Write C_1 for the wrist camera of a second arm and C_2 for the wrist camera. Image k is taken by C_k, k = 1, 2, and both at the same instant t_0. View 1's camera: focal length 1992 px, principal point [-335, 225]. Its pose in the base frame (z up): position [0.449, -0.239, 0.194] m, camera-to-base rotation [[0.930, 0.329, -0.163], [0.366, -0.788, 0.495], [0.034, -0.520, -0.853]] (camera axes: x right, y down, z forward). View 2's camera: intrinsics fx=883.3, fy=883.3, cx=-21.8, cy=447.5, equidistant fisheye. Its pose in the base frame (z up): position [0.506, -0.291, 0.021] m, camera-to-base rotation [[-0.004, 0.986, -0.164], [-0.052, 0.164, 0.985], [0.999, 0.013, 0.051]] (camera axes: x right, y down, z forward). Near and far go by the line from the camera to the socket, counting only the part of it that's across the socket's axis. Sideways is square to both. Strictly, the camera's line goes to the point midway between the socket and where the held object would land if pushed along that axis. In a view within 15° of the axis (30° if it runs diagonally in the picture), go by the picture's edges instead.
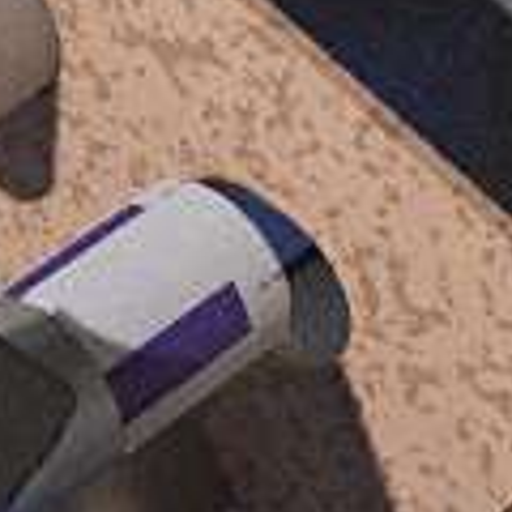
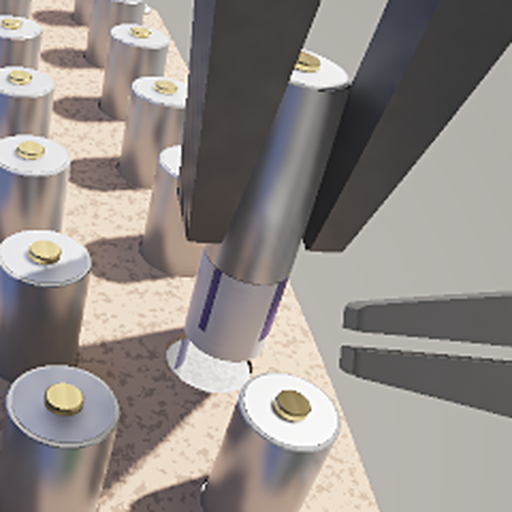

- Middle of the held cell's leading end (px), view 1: [217, 261]
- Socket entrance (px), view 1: [269, 279]
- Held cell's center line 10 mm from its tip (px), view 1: [118, 332]
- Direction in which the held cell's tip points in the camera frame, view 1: [0.80, -0.50, 0.34]
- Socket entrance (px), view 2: [209, 360]
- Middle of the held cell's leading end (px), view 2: [224, 334]
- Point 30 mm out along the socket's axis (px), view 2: [253, 214]
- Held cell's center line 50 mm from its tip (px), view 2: [302, 65]
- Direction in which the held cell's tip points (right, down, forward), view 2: [-0.05, 0.65, 0.76]
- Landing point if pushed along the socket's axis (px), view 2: [219, 350]
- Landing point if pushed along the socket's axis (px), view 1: [251, 236]
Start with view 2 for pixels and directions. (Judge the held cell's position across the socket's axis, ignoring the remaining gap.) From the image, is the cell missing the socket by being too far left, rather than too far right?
No
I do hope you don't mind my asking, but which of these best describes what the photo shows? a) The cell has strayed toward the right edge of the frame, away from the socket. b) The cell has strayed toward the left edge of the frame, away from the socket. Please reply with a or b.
a
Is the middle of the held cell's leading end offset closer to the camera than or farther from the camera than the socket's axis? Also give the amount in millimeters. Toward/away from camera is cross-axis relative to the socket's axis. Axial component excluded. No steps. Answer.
Farther, 3.5 mm
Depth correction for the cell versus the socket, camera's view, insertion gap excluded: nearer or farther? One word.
nearer
